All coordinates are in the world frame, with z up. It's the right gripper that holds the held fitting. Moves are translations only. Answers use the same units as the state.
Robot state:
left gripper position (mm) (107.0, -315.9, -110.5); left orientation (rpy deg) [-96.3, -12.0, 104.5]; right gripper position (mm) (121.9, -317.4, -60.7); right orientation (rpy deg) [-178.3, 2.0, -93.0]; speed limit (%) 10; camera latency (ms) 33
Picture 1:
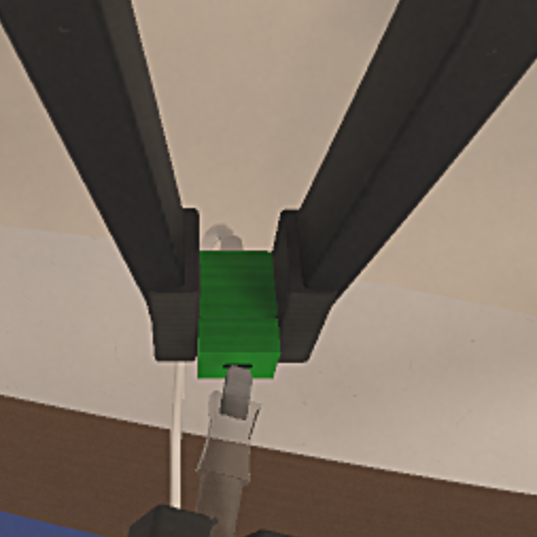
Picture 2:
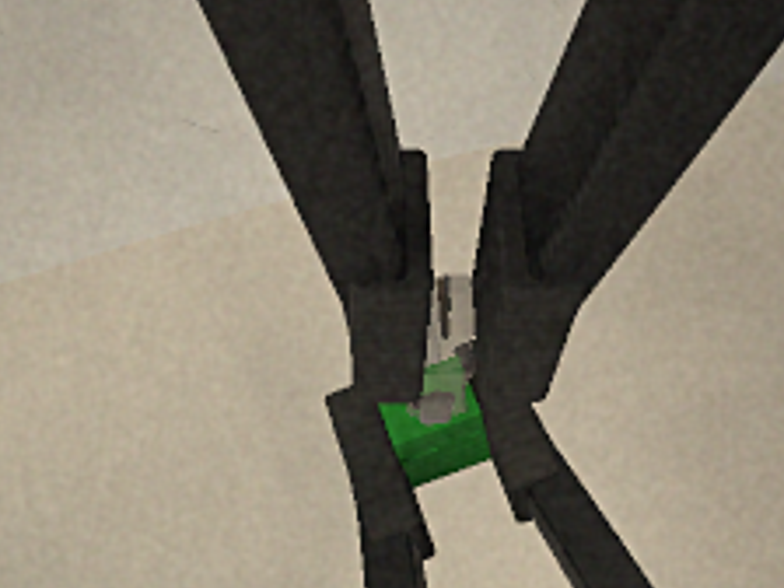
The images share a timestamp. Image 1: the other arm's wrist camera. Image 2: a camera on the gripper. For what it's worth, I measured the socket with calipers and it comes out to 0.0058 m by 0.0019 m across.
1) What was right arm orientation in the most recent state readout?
[-178.3, 2.0, -93.0]
